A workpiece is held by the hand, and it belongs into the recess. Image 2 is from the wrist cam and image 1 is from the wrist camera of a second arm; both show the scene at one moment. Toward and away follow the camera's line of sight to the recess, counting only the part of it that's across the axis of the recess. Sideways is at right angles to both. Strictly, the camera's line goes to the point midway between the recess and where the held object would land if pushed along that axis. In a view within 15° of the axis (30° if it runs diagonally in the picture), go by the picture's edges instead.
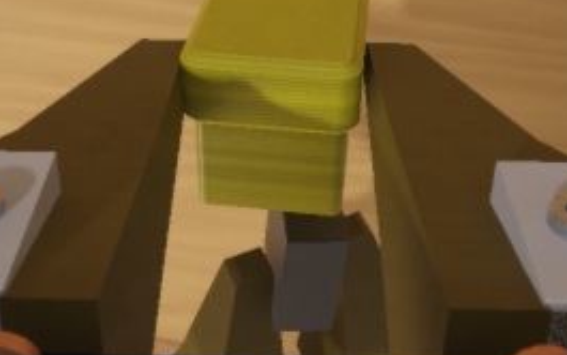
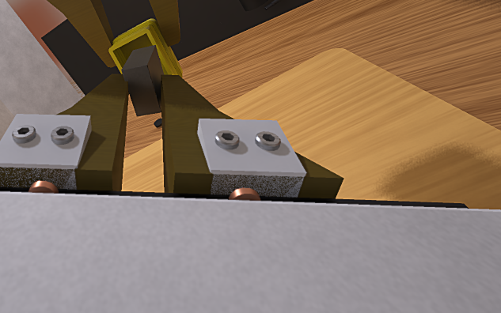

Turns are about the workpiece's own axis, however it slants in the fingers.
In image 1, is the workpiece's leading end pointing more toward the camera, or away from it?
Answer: Toward
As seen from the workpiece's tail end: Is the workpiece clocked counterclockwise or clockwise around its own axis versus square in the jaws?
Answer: Counterclockwise
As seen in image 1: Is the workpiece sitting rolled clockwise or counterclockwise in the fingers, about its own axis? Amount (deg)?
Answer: 17 degrees clockwise
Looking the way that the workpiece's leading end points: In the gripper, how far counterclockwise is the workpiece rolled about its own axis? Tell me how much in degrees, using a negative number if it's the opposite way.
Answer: 17
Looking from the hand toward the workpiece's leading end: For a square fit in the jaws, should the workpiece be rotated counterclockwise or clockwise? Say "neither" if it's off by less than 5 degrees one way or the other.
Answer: Clockwise
